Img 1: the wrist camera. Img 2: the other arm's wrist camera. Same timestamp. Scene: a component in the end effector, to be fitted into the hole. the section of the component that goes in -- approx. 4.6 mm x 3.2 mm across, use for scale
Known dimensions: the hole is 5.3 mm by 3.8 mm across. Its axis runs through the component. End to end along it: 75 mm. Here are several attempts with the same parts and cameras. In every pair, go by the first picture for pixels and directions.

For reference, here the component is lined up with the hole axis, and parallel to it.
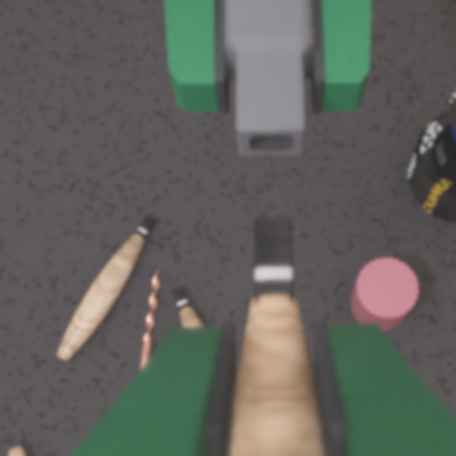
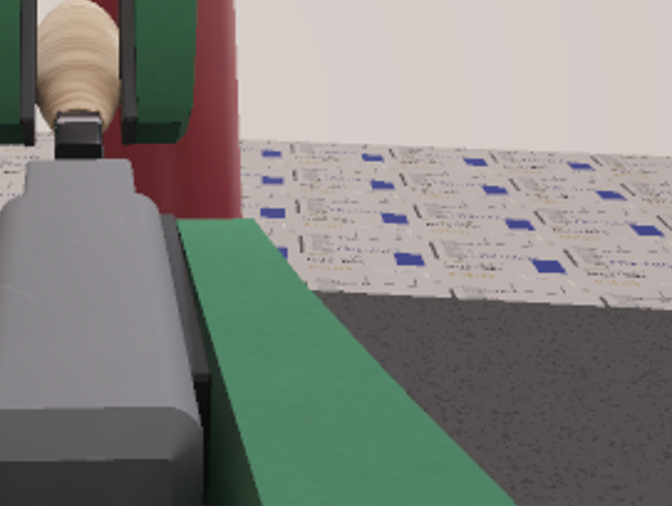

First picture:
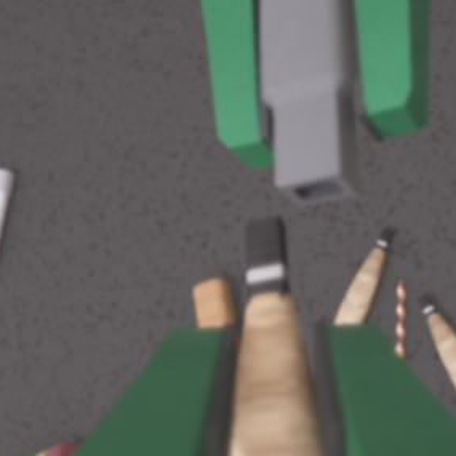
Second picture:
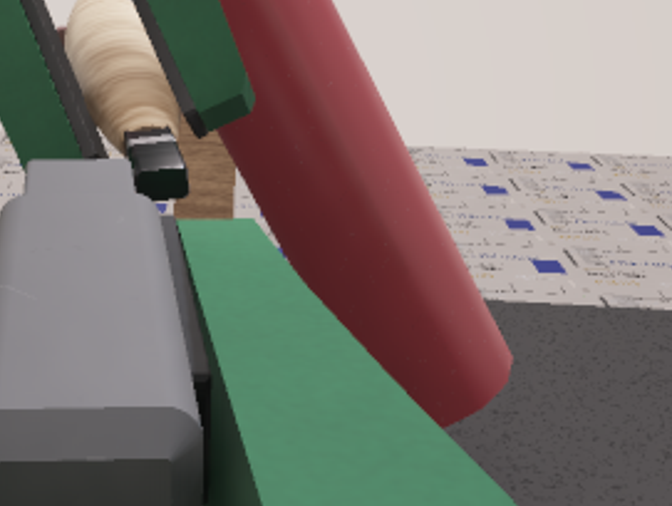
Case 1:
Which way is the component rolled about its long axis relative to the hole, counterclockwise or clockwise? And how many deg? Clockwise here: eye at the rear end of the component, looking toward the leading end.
clockwise, 4.9°
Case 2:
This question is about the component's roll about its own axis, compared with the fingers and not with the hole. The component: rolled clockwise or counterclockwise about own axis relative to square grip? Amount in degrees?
counterclockwise, 20.4°
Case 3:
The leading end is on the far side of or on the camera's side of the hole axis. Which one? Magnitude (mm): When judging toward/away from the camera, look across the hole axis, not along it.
far side, 2.9 mm
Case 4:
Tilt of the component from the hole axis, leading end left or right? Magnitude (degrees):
left, 2.2°
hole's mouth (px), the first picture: (318,191)
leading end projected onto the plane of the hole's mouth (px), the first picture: (265,202)

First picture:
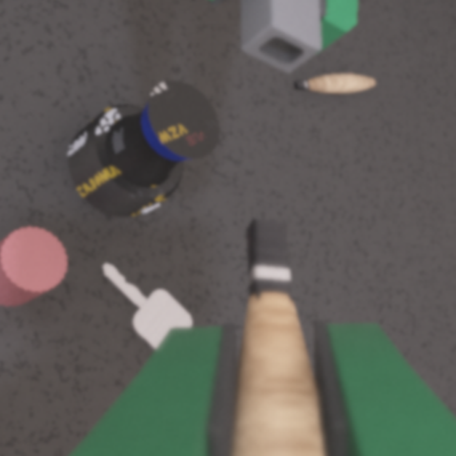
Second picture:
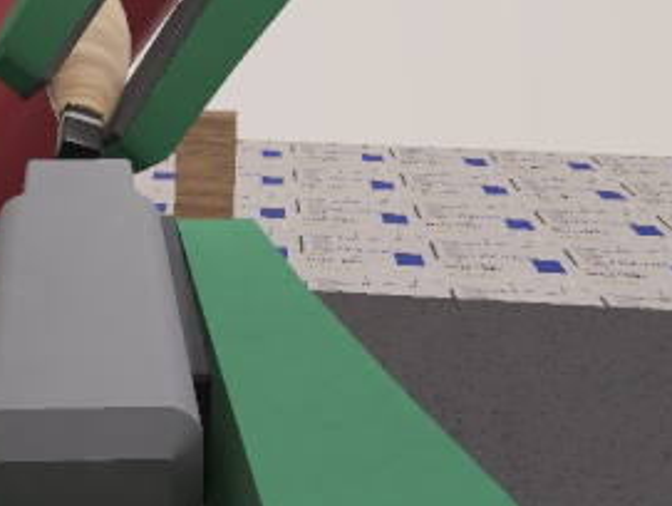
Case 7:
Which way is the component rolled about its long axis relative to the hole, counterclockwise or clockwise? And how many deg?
counterclockwise, 19.1°
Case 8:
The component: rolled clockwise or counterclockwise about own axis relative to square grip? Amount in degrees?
clockwise, 19.8°
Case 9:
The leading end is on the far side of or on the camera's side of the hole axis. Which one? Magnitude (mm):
far side, 3.2 mm
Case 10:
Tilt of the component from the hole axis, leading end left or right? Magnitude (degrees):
left, 1.9°
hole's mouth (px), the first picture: (281,51)
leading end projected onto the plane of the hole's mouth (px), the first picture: (262,66)

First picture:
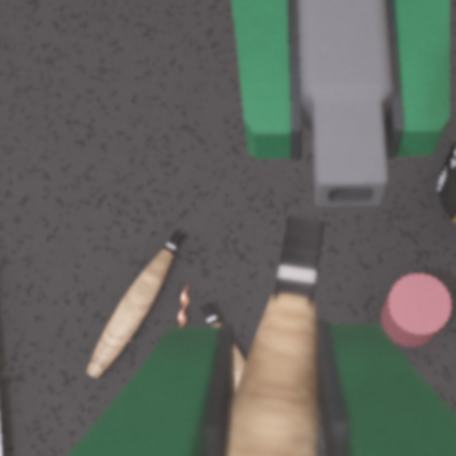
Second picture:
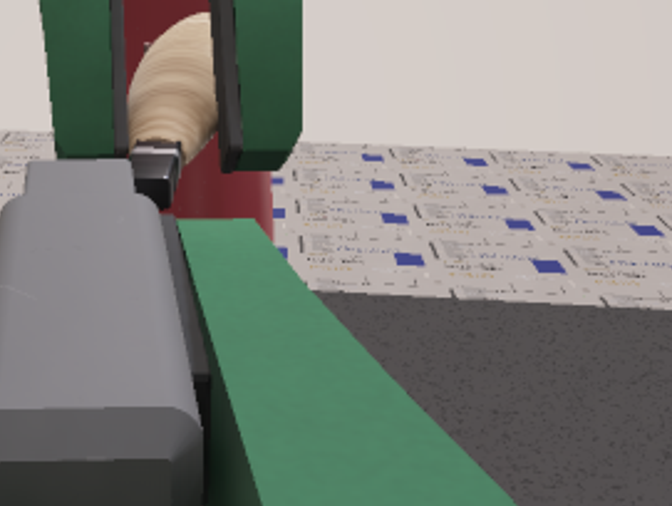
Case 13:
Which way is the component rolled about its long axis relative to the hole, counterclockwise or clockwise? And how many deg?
clockwise, 0.8°
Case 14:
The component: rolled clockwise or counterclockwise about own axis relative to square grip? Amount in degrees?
0.0°
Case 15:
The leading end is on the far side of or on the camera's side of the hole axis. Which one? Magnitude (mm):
far side, 0.4 mm
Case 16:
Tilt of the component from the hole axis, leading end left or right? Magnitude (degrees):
right, 10.5°
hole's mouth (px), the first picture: (350,195)
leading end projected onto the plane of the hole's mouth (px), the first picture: (305,198)

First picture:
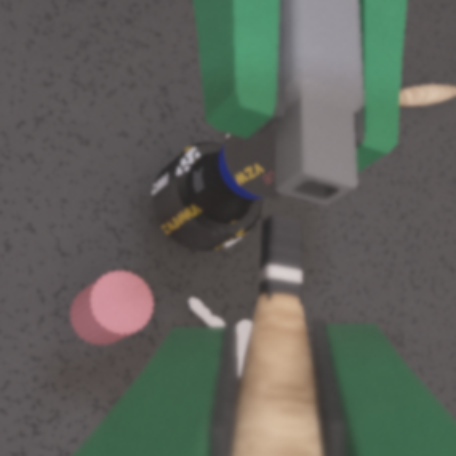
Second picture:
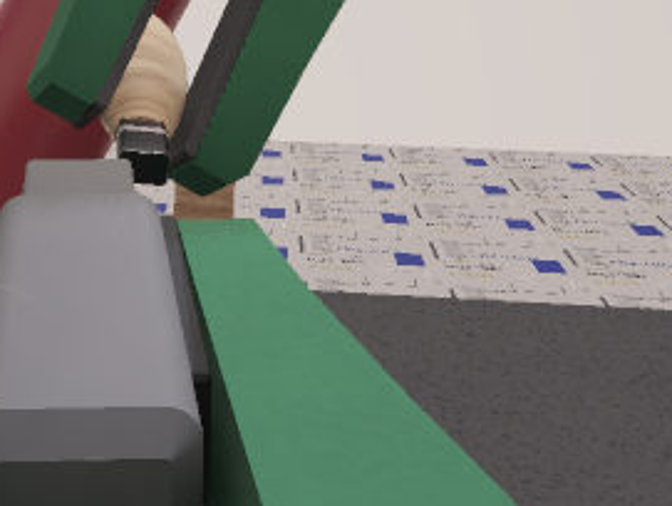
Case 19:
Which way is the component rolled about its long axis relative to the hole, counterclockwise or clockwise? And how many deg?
counterclockwise, 5.6°
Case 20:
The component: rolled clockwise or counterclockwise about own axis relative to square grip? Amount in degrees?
clockwise, 25.7°
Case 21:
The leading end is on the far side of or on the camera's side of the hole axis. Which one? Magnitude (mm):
camera's side, 3.7 mm
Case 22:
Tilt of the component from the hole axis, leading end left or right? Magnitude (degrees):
right, 2.2°
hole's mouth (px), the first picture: (316,190)
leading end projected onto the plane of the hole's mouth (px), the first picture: (281,178)
